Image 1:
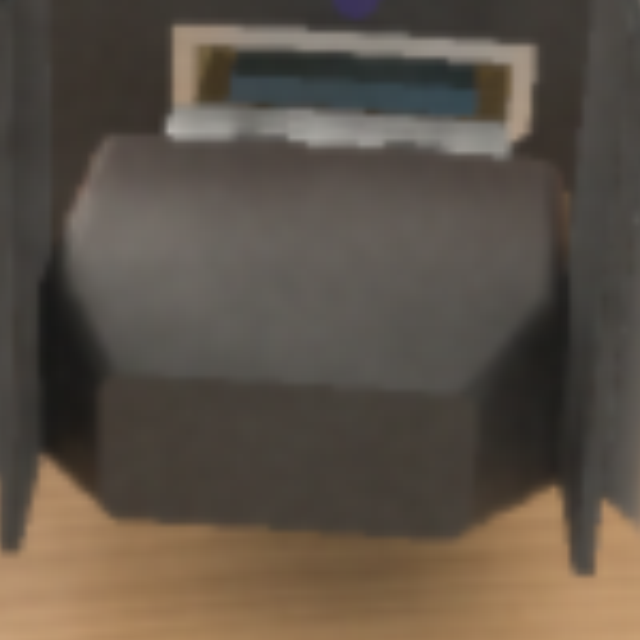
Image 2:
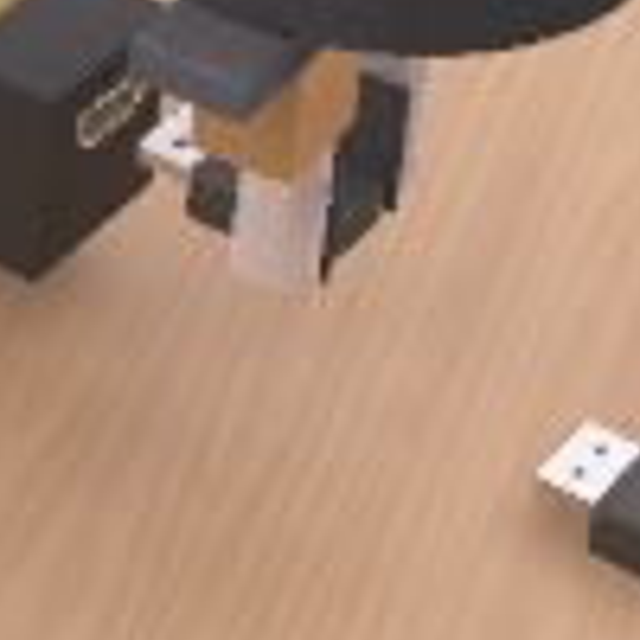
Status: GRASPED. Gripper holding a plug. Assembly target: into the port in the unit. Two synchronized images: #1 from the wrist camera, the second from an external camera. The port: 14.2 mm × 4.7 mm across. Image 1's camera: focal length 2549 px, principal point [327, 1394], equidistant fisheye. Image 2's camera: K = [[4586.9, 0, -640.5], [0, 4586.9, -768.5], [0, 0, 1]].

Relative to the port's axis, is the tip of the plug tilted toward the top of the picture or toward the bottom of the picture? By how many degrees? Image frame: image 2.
0°
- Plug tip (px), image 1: [340, 158]
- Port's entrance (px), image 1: [351, 100]
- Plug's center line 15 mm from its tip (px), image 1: [315, 290]
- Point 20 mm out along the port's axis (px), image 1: [321, 261]
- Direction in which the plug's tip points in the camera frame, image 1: [0.06, -0.74, 0.67]
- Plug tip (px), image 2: [162, 133]
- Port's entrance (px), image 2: [111, 109]
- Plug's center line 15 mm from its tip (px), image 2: [261, 179]
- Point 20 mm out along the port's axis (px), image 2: [242, 170]
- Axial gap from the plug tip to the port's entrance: 7.9 mm
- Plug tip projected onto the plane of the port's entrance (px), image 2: [111, 110]
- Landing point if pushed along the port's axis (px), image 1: [350, 101]
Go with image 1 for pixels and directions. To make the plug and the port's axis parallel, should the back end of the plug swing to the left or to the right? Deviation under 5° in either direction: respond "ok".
ok
